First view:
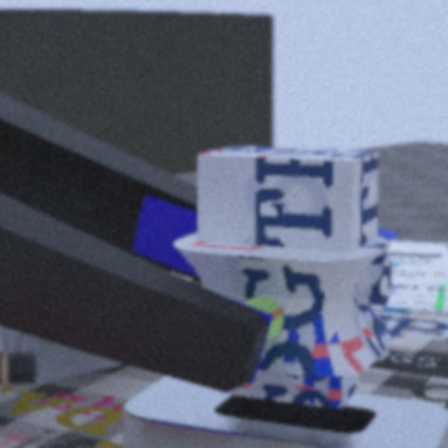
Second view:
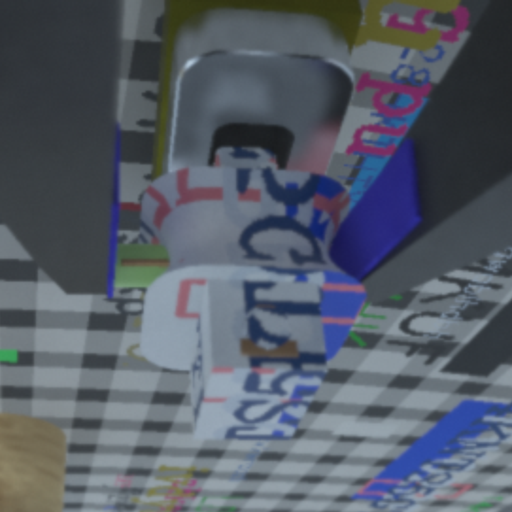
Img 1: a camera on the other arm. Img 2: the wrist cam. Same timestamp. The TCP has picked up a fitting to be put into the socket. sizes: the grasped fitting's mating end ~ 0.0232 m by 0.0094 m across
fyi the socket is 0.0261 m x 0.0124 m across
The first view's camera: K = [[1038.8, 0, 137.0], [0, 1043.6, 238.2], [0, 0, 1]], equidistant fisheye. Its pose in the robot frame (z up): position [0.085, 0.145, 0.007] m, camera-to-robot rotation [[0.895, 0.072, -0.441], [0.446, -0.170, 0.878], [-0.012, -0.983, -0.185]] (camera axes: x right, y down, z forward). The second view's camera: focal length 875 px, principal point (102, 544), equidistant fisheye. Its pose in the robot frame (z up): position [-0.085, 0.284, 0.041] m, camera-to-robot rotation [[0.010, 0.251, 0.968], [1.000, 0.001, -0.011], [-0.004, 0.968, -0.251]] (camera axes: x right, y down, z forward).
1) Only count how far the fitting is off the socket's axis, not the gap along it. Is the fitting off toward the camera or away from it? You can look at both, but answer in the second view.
toward
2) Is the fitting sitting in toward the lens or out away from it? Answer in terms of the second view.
in
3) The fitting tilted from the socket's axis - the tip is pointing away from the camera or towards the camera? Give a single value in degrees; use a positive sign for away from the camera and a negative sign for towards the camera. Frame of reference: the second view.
0
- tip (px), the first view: (286, 392)
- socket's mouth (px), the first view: (295, 412)
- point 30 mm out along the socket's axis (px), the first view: (299, 240)
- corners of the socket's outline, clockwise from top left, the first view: (211, 413), (238, 391), (377, 410), (358, 434)
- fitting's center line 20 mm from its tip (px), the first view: (288, 277)
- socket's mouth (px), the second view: (244, 175)
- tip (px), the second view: (236, 189)
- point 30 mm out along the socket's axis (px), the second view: (258, 326)
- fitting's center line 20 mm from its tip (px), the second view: (245, 289)
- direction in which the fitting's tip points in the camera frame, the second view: [0.00, -0.97, 0.26]
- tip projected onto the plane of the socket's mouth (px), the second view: (234, 171)
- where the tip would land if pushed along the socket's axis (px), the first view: (286, 414)
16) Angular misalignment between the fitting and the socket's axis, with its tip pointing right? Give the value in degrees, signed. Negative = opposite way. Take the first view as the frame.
0
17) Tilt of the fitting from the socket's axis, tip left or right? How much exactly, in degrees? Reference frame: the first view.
0 degrees
